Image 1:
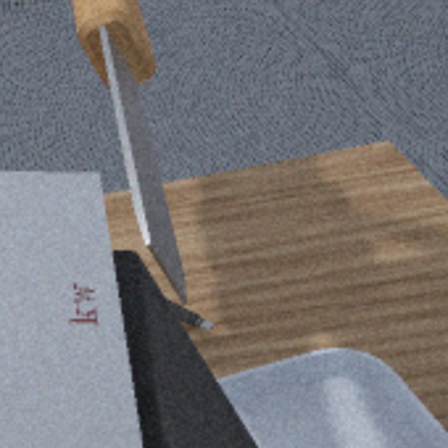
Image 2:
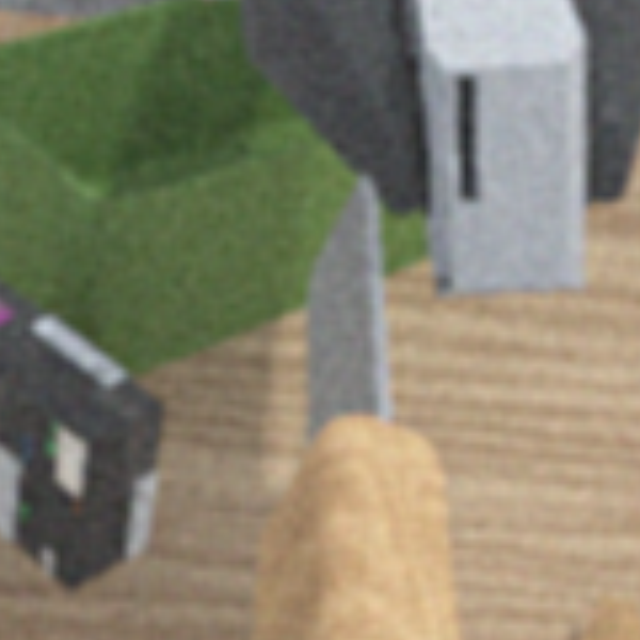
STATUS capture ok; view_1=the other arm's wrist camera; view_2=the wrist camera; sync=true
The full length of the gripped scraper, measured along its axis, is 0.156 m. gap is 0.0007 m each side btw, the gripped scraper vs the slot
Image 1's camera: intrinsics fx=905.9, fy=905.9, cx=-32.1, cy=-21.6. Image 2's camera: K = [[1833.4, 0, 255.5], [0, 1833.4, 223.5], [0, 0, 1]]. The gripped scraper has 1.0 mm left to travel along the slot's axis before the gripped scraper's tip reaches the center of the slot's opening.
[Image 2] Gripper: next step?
Turn the gripped scraper 29° counterclockwise, as seen from its back end. Move the gripped scraper 19.4 mm right and 10.1 mm towards the camera. Then push it straight in.

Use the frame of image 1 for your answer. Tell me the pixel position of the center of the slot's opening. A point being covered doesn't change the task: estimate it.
x=62, y=227

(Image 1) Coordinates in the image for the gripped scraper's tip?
x=167, y=274

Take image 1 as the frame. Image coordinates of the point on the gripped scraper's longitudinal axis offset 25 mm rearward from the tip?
x=146, y=182

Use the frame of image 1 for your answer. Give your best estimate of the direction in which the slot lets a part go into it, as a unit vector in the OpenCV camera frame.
[-0.03, 0.44, -0.90]

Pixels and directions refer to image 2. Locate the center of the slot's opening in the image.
x=467, y=140

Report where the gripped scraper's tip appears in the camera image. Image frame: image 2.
x=341, y=220

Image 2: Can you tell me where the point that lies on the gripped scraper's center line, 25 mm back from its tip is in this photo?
x=343, y=298

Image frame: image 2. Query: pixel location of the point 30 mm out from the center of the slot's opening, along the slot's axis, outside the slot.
x=484, y=230

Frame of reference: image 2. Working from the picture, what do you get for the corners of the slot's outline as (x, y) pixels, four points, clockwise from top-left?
x=455, y=75, x=476, y=74, x=479, y=203, x=458, y=204

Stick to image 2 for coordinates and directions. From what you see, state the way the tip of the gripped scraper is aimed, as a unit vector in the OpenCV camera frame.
[0.03, -0.42, 0.91]

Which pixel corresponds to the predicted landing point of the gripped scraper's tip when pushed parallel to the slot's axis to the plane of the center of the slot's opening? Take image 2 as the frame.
x=341, y=217

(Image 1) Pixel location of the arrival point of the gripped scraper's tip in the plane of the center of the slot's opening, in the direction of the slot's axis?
x=168, y=278

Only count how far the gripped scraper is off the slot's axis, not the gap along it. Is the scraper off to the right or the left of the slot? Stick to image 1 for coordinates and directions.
It's off to the right.

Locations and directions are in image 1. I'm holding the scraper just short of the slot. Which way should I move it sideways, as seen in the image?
Left.

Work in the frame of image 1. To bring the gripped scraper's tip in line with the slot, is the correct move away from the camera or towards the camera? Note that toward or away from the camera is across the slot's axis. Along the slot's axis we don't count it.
Towards

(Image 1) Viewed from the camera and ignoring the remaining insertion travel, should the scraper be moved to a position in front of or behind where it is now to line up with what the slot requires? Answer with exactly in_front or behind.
in_front
